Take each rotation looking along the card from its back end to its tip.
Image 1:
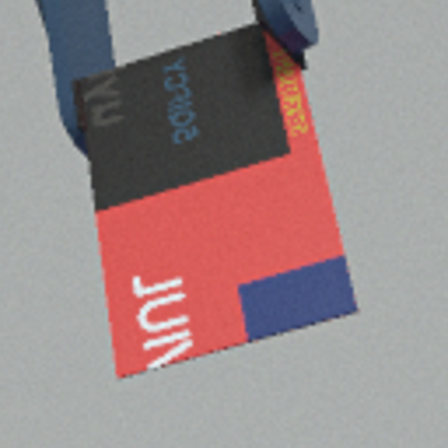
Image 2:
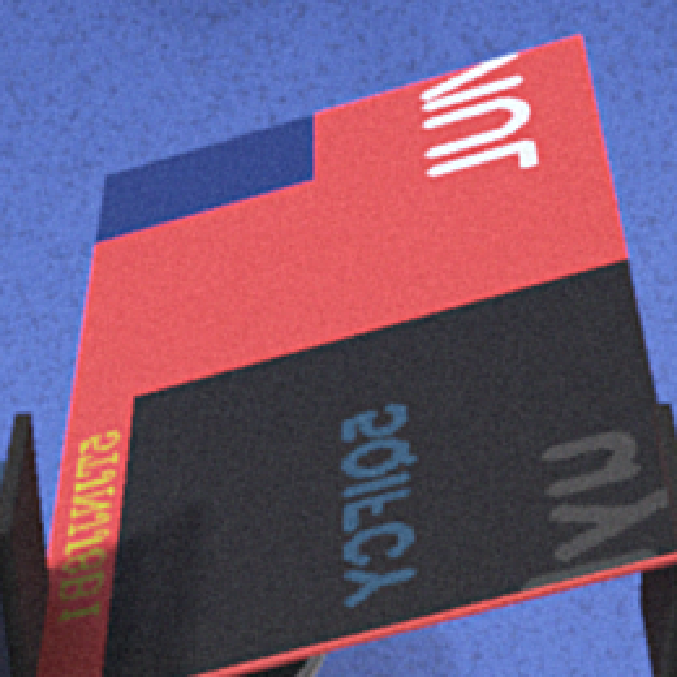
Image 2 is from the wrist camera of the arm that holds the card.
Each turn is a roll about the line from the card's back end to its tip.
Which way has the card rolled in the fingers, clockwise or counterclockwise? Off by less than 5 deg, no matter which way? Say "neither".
Counterclockwise
